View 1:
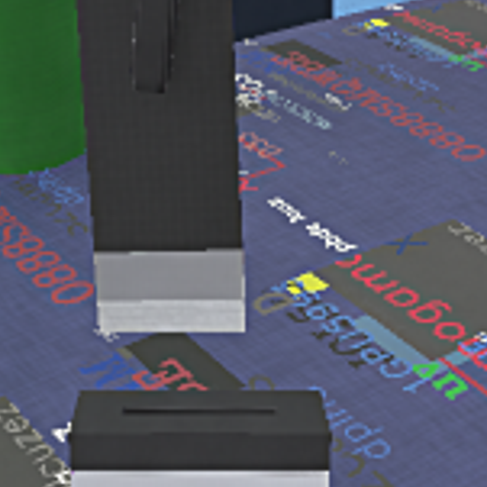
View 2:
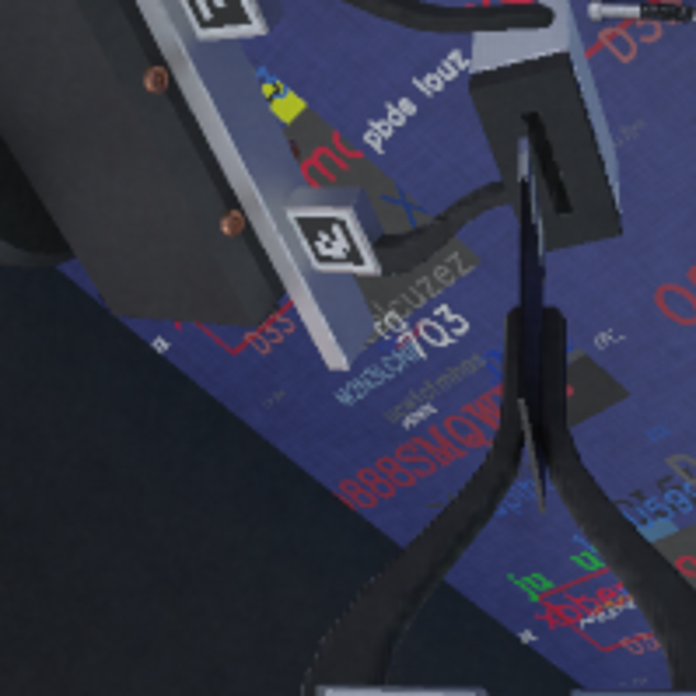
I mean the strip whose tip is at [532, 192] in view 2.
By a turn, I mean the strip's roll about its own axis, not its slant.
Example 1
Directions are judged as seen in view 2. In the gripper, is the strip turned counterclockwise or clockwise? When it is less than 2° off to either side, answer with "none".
counterclockwise
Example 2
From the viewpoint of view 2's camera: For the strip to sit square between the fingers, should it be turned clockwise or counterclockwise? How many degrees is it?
clockwise, 8°
